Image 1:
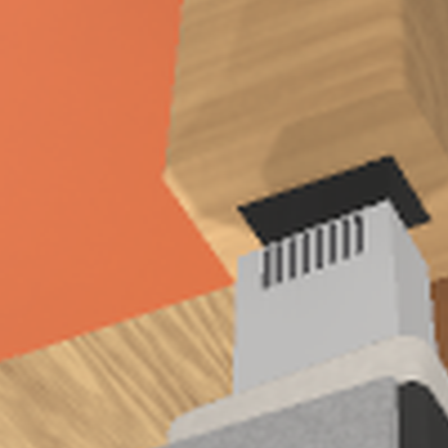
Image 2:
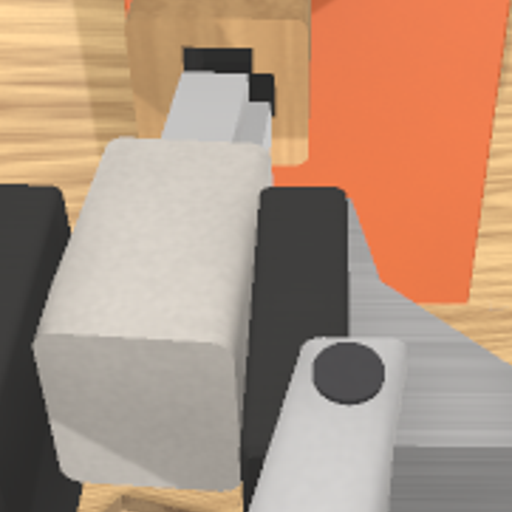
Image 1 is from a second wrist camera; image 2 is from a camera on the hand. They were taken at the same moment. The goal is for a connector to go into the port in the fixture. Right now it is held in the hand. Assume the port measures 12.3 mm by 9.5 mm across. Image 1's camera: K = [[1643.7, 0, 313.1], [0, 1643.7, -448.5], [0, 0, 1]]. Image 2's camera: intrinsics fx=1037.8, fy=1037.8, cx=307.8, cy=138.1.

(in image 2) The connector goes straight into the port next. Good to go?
No. Tilt the connector's back end 4° right and 2° farther from the camera, pivoting on its tip. Then push it straight in.
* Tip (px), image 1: (332,259)
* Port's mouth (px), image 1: (334,214)
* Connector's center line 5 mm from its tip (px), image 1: (334,316)
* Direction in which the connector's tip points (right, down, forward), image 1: [-0.02, -0.37, 0.93]
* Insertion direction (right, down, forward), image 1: [0.00, -0.44, 0.90]
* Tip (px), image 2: (218,119)
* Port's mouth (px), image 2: (220,95)
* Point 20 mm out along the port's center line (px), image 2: (202,227)
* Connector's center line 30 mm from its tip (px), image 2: (163,333)
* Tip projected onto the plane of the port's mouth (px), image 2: (221,97)
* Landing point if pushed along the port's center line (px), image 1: (332,216)
